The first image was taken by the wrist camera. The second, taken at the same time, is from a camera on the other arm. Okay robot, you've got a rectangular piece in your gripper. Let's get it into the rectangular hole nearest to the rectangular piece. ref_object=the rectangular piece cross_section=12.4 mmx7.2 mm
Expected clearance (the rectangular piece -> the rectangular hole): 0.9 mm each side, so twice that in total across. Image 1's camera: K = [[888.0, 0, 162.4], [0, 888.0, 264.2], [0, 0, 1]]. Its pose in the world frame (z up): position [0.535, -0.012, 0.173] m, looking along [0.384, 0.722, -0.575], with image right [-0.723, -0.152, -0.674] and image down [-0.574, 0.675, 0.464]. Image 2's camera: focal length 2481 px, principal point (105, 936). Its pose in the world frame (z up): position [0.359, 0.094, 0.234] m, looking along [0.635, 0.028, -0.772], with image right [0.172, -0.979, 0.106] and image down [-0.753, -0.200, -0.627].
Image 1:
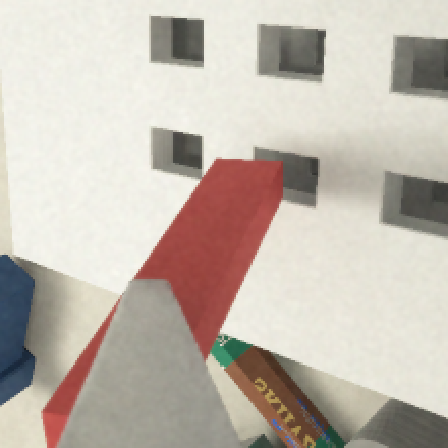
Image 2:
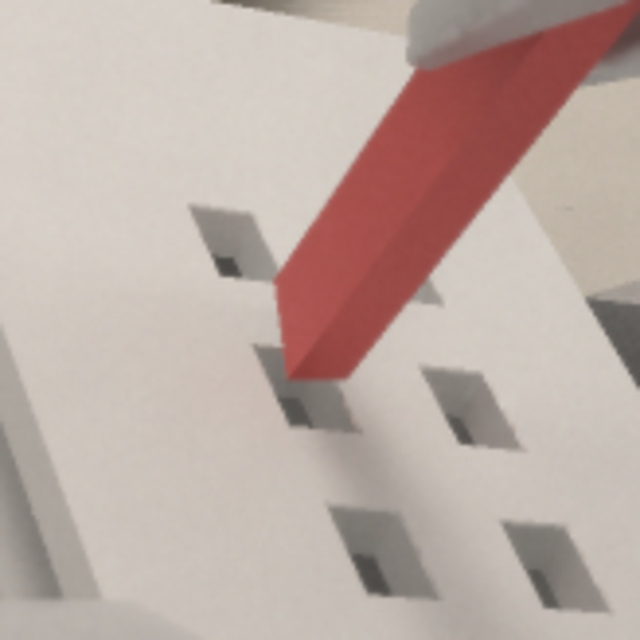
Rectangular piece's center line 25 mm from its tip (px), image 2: (391, 219)
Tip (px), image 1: (249, 177)
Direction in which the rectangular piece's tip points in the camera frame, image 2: [-0.26, 0.24, 0.93]
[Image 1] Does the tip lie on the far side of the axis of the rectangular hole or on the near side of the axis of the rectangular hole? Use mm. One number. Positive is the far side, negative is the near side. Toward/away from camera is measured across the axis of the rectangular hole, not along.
4.1
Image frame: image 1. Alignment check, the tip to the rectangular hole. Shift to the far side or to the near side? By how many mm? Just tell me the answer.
Near side, 4.1 mm
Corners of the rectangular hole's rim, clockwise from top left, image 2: (254, 345), (321, 353), (359, 432), (290, 424)
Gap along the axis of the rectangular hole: 4.7 mm
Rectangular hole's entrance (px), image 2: (306, 388)
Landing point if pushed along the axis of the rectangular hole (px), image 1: (265, 172)
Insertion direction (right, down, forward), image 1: [0.69, -0.26, 0.67]
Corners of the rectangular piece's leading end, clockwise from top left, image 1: (216, 158), (282, 161), (283, 197), (217, 193)
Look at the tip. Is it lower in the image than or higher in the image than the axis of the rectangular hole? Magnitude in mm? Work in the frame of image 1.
Higher, 1.7 mm
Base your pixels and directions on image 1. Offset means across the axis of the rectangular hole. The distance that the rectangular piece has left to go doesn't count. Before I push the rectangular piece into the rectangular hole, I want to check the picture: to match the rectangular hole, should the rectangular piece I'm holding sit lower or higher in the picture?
lower
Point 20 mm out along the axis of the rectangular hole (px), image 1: (213, 199)
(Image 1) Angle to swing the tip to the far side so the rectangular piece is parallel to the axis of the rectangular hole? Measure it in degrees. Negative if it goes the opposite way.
-21
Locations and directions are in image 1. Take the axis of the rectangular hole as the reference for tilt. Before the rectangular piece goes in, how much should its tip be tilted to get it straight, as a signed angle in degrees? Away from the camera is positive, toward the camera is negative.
-21°
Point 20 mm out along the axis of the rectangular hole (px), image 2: (376, 242)
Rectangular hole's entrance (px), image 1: (284, 176)
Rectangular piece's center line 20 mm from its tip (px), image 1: (222, 224)
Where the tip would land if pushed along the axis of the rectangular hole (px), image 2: (294, 363)
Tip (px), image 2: (309, 330)
